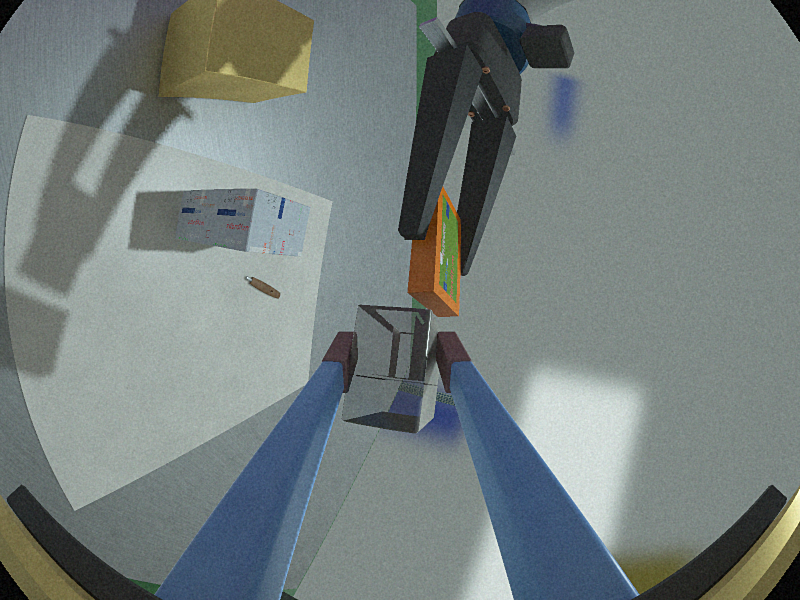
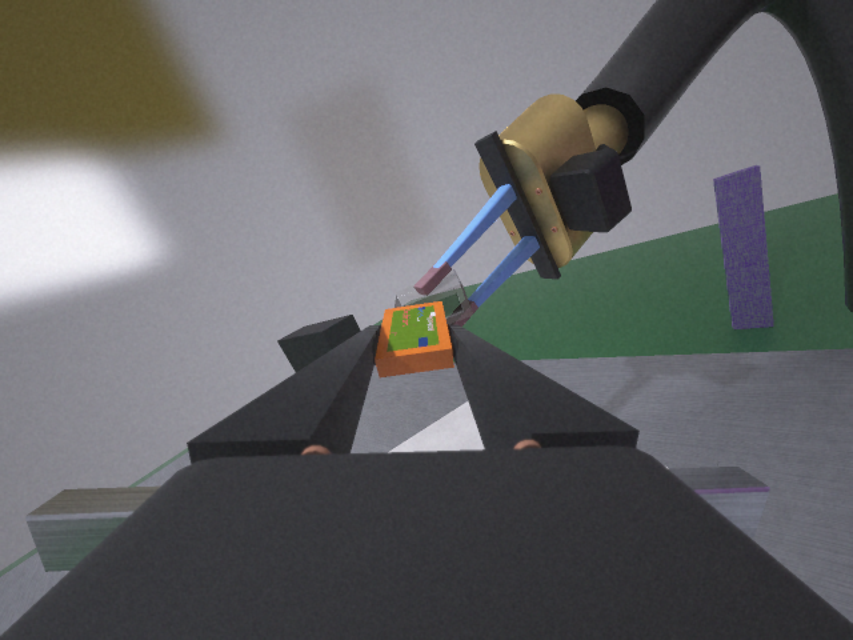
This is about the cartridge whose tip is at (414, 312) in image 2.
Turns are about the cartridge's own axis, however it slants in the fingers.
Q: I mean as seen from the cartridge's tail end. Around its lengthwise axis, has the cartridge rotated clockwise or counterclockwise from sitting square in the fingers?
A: Counterclockwise
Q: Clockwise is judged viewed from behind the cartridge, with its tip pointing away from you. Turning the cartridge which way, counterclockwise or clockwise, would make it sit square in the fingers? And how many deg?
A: Clockwise, 9°
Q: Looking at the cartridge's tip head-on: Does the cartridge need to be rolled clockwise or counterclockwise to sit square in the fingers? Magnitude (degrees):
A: Counterclockwise, 9°
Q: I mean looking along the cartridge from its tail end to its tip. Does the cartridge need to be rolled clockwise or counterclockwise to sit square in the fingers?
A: Clockwise
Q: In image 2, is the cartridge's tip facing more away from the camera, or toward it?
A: Away
